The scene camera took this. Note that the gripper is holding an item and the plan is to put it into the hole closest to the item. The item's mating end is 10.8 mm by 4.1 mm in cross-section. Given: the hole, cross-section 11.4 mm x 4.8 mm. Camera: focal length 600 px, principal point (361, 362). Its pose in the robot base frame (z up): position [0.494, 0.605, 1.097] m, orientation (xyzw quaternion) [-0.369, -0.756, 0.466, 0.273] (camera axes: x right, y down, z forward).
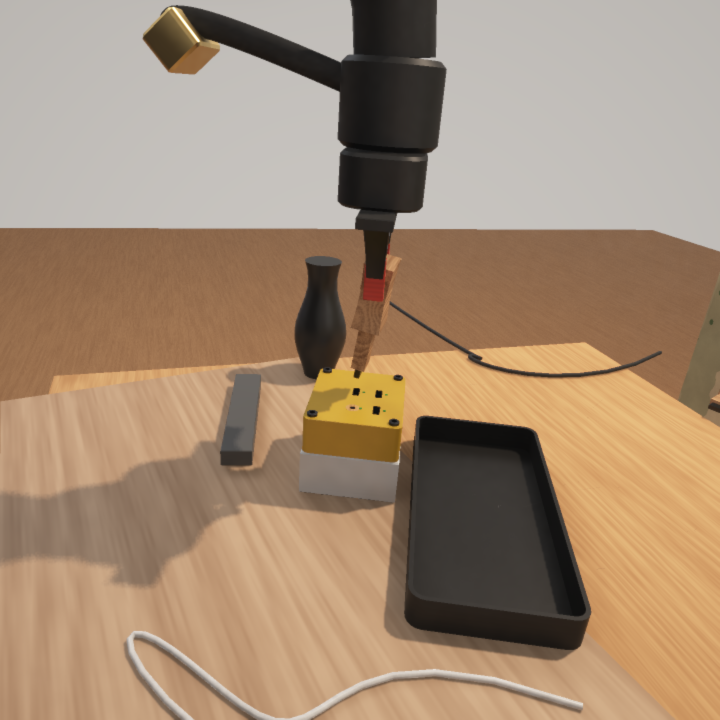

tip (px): (357, 374)
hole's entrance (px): (356, 391)
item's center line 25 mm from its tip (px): (364, 343)
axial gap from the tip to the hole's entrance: 12.2 mm
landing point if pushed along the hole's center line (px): (356, 390)
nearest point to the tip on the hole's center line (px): (357, 375)
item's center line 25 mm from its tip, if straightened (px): (360, 340)

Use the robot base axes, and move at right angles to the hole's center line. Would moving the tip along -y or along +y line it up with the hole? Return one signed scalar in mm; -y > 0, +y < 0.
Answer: -0.9

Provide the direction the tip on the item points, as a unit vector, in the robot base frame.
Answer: [-0.04, -0.17, -0.98]

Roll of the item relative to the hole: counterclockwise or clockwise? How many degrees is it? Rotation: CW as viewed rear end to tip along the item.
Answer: Unclear from this view: probably between 34.0° clockwise and 4.0° clockwise. I'd look again from closer, or from another side.

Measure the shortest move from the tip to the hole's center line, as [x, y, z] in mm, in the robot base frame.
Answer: [1.8, 0.9, 0.0]

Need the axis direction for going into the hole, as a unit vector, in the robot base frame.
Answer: [0.00, 0.00, -1.00]

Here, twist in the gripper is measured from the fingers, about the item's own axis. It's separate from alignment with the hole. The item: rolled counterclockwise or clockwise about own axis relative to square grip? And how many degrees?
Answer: Hard to tell from this view: somewhere between 31.0° clockwise and 2.0° clockwise. A closer look or another angle would help.

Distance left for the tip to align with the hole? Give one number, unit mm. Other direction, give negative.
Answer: 0.2

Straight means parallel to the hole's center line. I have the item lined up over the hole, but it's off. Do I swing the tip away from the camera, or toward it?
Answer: Toward the camera.

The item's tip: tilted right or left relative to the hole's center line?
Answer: left
